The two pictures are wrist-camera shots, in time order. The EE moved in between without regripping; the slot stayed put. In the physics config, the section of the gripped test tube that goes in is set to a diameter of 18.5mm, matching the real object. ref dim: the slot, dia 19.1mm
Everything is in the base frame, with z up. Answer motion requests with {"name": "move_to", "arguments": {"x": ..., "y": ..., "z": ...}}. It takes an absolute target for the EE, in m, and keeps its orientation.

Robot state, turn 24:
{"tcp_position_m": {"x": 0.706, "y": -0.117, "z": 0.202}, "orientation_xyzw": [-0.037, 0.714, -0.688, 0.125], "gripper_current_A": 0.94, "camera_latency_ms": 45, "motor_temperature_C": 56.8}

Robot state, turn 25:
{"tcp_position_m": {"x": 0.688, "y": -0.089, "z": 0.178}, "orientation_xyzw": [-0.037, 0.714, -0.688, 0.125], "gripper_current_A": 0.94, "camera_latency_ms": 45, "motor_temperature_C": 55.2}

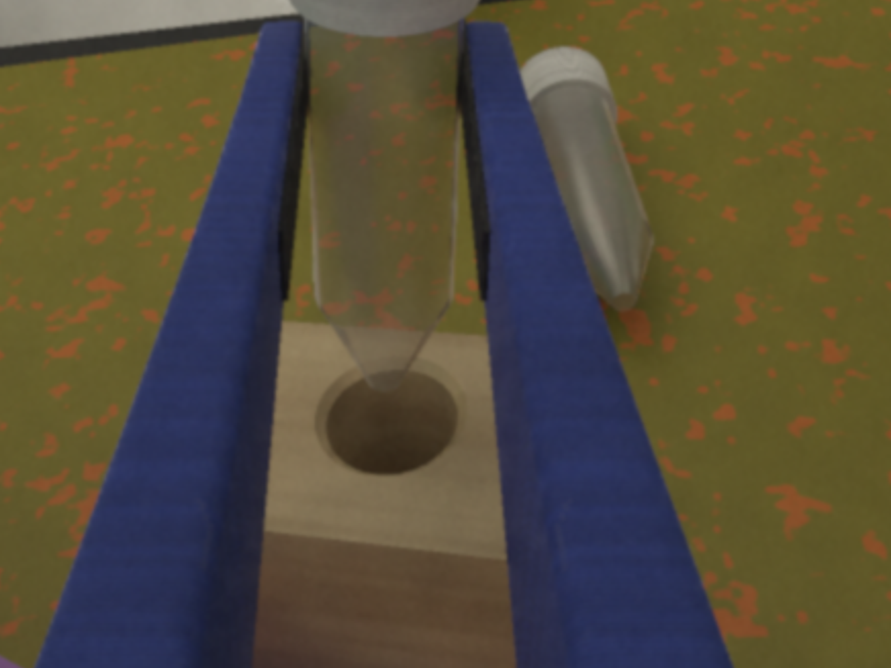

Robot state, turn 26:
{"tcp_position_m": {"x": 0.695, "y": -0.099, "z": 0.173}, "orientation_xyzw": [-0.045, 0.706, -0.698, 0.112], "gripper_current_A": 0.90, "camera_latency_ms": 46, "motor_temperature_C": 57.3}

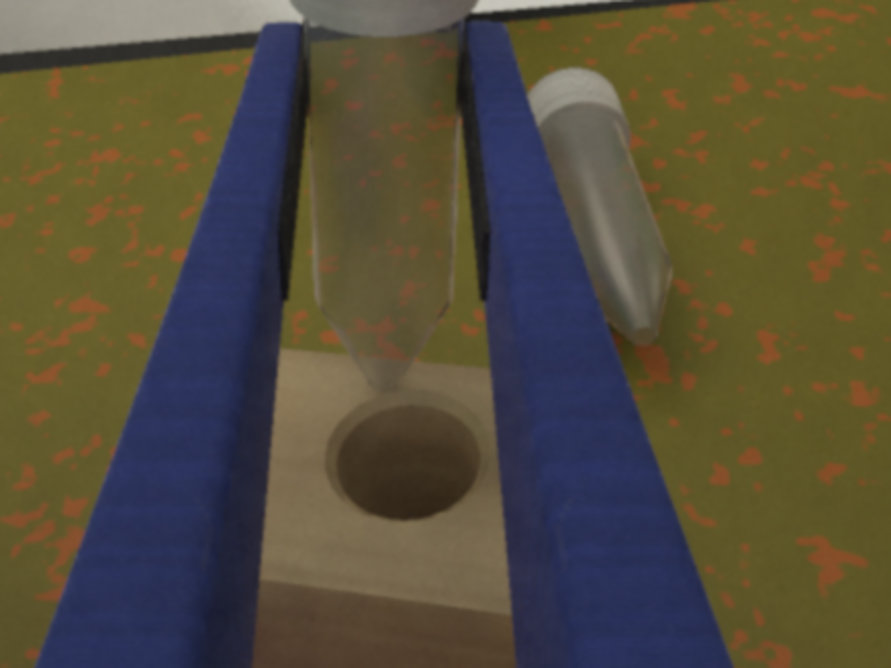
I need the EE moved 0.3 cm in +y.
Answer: {"name": "move_to", "arguments": {"x": 0.695, "y": -0.096, "z": 0.173}}
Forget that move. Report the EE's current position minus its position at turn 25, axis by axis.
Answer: {"x": 0.007, "y": -0.010, "z": -0.005}
